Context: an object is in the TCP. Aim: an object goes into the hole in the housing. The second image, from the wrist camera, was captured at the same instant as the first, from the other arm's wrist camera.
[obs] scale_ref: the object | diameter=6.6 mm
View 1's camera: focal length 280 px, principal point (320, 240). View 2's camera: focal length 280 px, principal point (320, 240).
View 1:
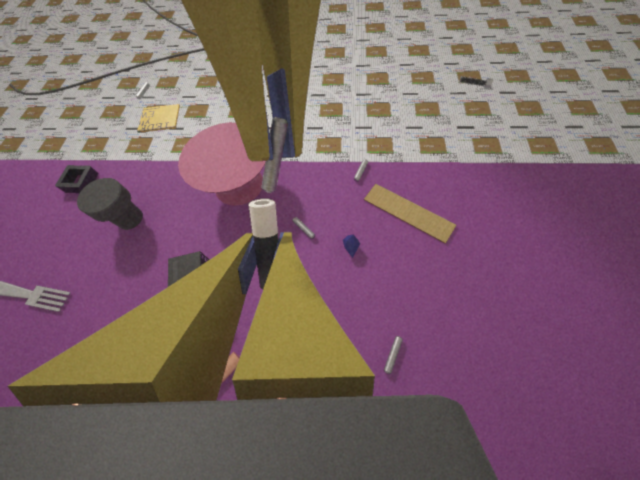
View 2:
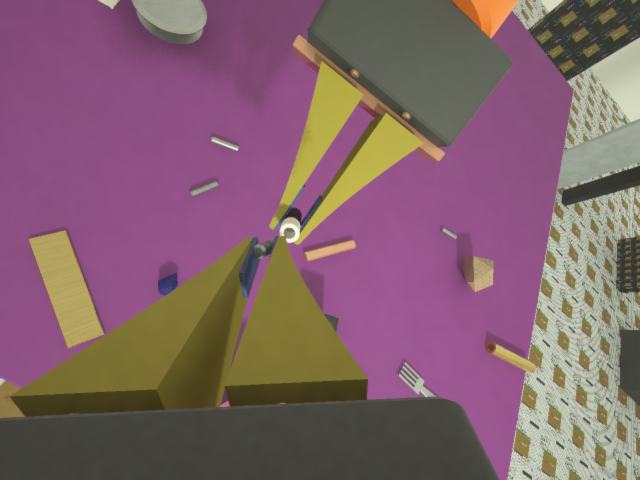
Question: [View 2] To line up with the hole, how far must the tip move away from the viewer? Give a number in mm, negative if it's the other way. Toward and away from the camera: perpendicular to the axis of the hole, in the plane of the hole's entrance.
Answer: -5
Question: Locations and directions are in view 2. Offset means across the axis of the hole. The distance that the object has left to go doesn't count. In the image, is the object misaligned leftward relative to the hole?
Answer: Yes
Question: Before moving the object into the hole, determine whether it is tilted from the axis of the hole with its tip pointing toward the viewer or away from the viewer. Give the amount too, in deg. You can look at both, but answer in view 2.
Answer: away, 6 degrees
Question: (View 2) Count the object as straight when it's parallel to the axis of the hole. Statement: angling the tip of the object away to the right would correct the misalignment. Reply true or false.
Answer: false
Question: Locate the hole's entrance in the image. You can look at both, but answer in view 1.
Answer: (262, 202)
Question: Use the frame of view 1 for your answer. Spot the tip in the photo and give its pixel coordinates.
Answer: (268, 191)
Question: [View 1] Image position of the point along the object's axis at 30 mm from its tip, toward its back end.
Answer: (280, 119)
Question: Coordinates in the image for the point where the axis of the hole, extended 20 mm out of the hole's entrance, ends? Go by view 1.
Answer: (256, 154)
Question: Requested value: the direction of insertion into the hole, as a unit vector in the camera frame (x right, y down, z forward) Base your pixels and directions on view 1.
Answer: [0.02, 0.91, 0.41]
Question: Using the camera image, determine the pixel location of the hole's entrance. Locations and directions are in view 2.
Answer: (289, 233)
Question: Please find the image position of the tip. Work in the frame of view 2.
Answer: (279, 241)
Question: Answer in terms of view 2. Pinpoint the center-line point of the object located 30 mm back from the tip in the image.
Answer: (258, 252)
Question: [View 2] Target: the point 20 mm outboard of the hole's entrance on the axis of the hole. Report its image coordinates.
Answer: (286, 245)
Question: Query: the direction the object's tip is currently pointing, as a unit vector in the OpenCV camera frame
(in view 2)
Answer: [0.16, -0.14, 0.98]
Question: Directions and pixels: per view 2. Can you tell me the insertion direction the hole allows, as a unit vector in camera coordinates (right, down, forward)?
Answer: [-0.03, -0.32, 0.95]
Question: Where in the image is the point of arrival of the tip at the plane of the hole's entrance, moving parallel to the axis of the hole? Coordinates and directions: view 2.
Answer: (280, 239)
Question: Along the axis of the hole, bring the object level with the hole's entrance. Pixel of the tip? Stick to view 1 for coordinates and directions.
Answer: (269, 198)
